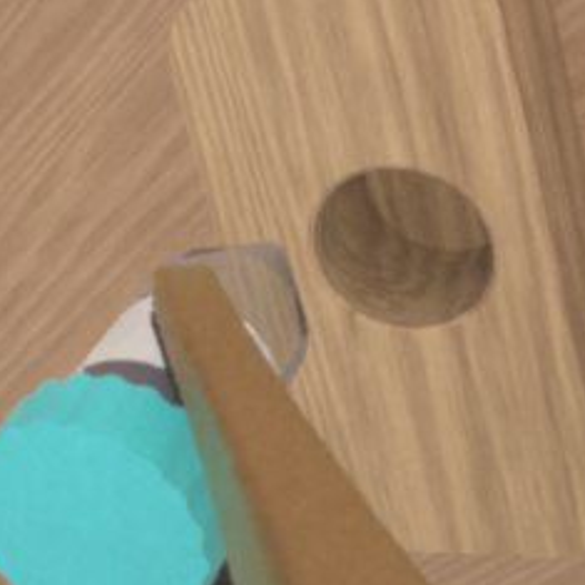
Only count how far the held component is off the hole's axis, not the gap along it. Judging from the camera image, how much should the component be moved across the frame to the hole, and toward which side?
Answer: 13.5 mm toward the right
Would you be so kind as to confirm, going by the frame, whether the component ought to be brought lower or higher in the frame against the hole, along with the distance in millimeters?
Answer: Lower, 1.5 mm
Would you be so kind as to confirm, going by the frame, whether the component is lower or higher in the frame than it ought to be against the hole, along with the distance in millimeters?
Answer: Higher, 1.5 mm
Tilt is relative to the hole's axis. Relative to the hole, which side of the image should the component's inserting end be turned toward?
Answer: Right
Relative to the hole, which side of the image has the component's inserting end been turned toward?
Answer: Left
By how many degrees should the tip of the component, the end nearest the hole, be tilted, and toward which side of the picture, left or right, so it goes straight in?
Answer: 2.3° to the right
